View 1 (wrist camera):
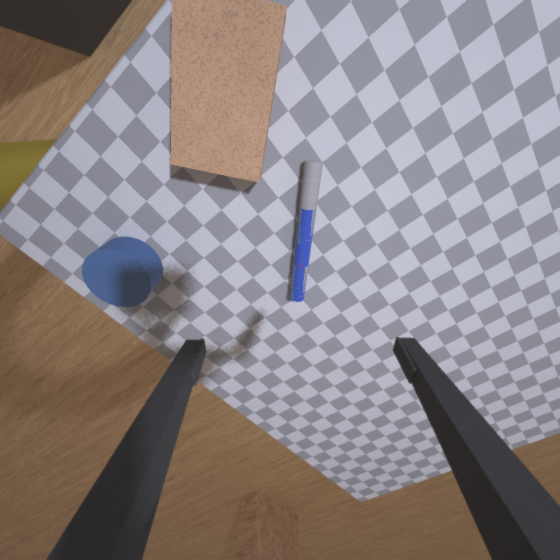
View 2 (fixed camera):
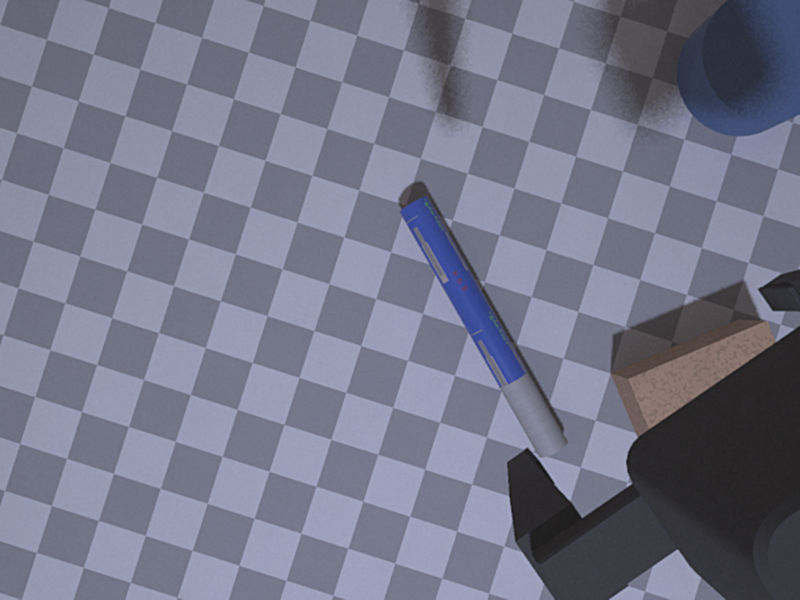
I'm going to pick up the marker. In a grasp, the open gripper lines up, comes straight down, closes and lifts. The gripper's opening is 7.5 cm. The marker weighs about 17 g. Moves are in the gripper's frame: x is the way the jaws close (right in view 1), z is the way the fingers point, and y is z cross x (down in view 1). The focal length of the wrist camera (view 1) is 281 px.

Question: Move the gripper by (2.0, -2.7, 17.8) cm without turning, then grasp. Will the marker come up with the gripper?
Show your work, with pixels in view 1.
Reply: Open fingertips: (268, 185) and (351, 184)
Their height above the table: 0.5 cm
Way in: clear.
The fingers overlap it by 1.1 cm from their tips.
Width at the pads: 1.6 cm
Once gripped, the pads press on it head-on.
Weight: about 17 g
Center of mass: (304, 237), 4.9 cm horizontally from the middle of where it's gripped
The pads can hold that.
Answer: Yes
